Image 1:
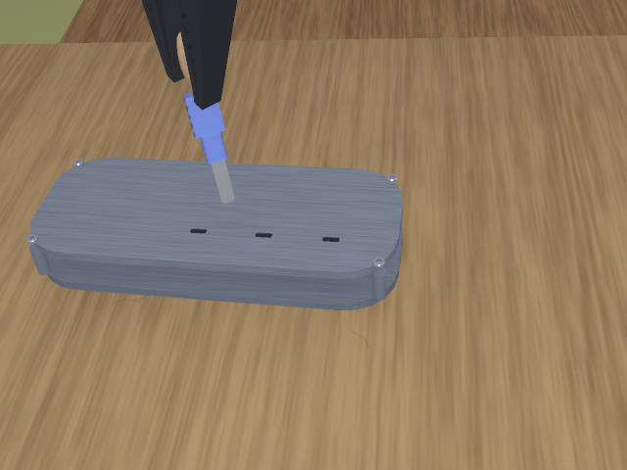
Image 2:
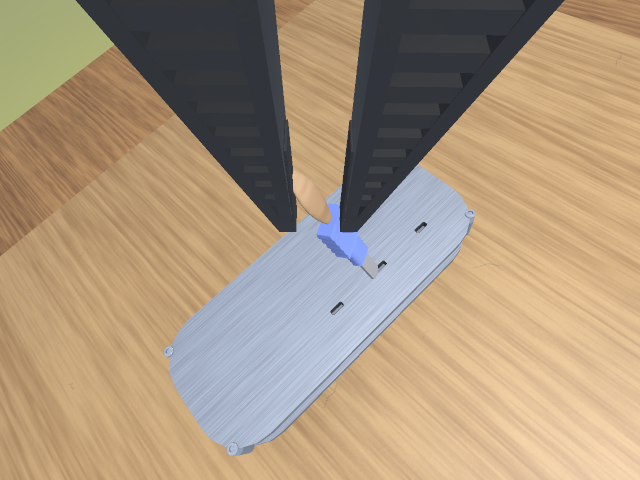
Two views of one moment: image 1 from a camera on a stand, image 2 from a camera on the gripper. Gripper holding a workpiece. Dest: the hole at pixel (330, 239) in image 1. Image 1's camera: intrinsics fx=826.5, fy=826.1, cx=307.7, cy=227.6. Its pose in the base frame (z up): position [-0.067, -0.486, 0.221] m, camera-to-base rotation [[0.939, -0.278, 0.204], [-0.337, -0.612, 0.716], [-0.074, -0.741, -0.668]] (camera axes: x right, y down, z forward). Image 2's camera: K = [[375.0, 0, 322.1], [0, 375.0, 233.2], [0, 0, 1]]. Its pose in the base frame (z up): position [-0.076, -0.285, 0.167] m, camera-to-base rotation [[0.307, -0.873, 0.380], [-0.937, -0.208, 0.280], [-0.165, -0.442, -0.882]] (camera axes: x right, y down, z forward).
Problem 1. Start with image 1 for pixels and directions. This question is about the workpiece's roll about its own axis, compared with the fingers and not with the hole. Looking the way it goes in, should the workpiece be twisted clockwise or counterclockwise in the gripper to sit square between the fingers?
It should be twisted counterclockwise in the gripper.
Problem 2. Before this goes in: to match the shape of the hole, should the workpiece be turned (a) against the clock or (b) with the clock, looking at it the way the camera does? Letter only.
b
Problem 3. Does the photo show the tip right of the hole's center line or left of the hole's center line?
Left
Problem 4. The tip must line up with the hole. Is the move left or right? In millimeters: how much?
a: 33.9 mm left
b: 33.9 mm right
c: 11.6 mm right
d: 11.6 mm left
b
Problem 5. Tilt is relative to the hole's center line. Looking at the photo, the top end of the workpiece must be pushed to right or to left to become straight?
right
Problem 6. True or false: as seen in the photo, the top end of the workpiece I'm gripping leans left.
True
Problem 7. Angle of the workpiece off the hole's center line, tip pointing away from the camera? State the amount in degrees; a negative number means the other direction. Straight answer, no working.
-15.1
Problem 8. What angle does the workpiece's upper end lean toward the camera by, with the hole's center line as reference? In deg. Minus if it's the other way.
-15.1
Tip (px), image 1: (228, 202)
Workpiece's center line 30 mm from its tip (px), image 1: (206, 121)
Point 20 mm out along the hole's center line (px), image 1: (327, 196)
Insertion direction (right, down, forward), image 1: [0.07, 0.74, 0.67]
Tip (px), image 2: (375, 273)
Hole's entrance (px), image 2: (420, 227)
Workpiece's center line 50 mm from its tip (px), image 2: (312, 199)
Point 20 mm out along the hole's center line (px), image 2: (424, 203)
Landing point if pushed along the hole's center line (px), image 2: (377, 291)
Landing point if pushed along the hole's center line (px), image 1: (236, 246)
